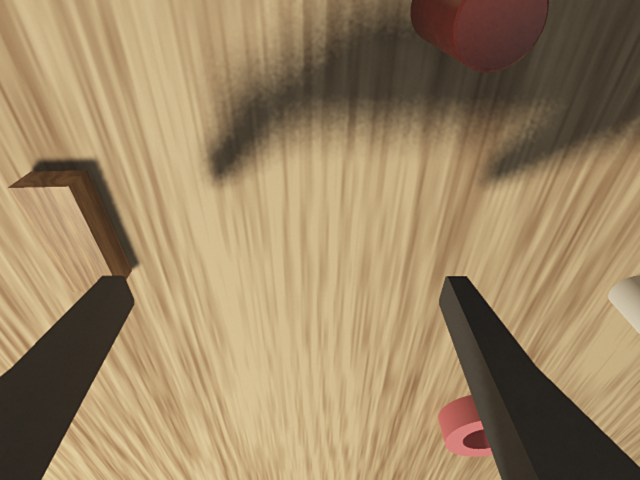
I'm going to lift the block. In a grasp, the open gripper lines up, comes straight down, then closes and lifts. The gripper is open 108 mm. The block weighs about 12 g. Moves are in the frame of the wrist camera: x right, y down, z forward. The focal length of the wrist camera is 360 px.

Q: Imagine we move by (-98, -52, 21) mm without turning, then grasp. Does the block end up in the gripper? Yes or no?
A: No
